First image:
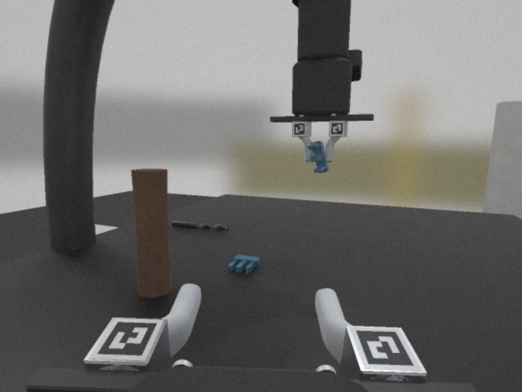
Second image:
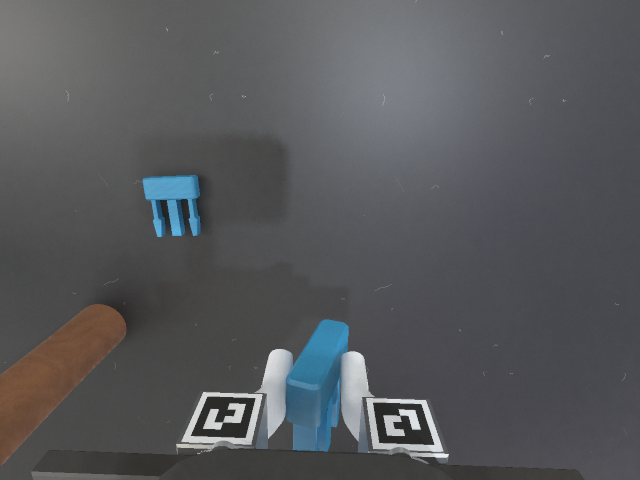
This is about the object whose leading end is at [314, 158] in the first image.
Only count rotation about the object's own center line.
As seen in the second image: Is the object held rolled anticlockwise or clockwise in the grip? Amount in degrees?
clockwise, 17°
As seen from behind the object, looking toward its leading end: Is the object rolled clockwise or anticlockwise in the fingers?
clockwise
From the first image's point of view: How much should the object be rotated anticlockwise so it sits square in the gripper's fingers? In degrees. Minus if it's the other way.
-17
